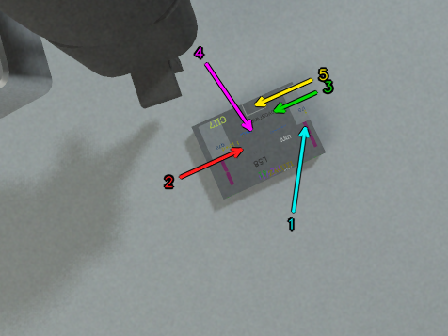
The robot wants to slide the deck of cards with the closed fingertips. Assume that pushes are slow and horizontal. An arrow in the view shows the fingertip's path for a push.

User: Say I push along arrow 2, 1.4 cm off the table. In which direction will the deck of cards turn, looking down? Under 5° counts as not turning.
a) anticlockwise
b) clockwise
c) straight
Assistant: c

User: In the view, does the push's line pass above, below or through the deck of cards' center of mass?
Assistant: Through it

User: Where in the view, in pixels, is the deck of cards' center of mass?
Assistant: (258, 140)

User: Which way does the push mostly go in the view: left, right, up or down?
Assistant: right

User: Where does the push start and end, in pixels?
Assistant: From (180, 177) to (240, 149)
